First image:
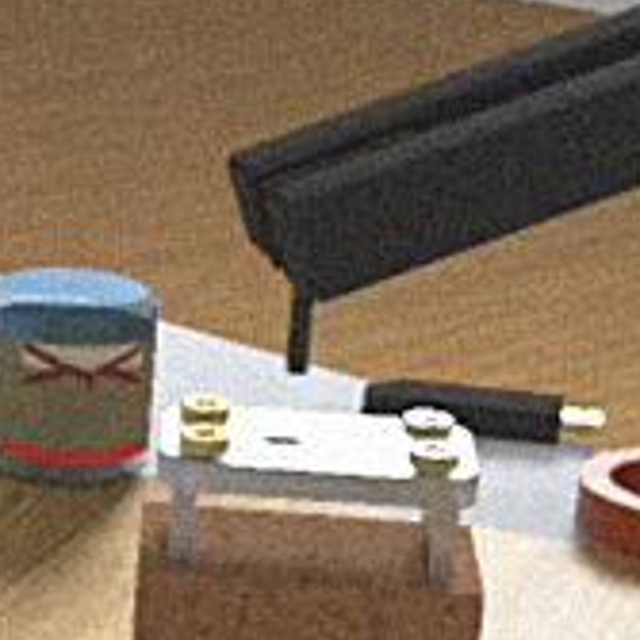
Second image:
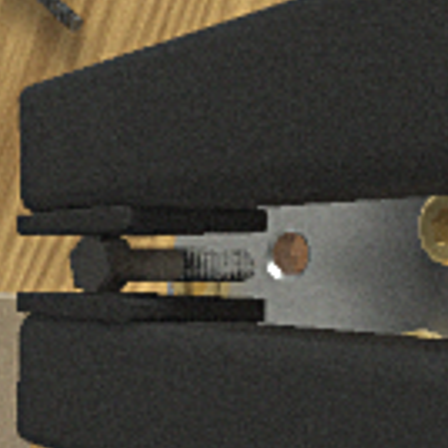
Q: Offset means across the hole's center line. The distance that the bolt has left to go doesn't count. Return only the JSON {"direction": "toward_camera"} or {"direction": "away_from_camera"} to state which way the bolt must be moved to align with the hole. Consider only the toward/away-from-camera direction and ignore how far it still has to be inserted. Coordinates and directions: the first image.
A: {"direction": "away_from_camera"}

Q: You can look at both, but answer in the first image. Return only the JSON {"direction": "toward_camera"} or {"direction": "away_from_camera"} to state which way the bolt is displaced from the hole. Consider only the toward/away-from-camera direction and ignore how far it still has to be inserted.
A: {"direction": "toward_camera"}

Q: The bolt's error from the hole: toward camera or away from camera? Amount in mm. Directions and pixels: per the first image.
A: Toward camera, 0.8 mm.

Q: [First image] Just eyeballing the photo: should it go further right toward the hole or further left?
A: It should go further left.

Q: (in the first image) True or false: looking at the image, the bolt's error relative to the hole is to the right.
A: True

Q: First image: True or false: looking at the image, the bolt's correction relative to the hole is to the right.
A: False
